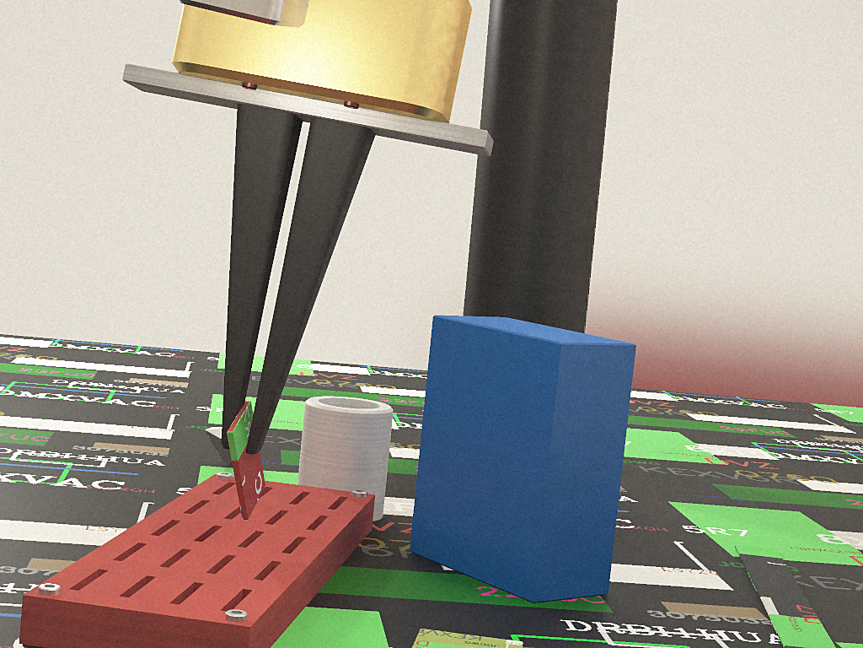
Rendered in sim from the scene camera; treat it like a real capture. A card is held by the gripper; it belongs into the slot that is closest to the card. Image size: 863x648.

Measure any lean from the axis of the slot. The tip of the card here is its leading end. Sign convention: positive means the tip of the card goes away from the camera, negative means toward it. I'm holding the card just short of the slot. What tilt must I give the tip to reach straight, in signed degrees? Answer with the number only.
-14.7

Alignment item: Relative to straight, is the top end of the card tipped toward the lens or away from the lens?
The top end is tipped 14.7° toward the lens.

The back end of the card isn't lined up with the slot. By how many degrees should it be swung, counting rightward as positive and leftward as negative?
+13.6°

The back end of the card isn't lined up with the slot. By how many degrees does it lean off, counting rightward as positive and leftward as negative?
-13.6°

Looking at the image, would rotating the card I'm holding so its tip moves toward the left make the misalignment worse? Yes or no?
No
